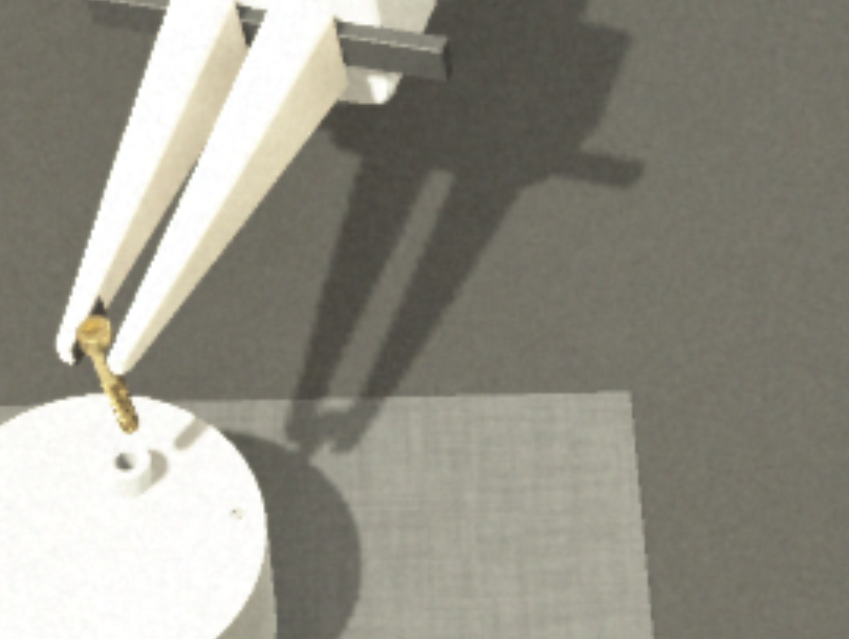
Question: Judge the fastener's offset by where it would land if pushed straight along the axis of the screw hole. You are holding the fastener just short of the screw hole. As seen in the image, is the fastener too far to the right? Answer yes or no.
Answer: Yes
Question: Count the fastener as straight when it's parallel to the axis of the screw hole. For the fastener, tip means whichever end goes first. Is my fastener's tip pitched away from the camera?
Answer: No.
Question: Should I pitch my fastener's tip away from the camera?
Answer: Yes.
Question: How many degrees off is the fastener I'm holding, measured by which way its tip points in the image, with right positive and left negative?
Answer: 6.7°
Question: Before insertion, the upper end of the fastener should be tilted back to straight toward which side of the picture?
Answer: Right
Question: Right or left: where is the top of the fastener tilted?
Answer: left
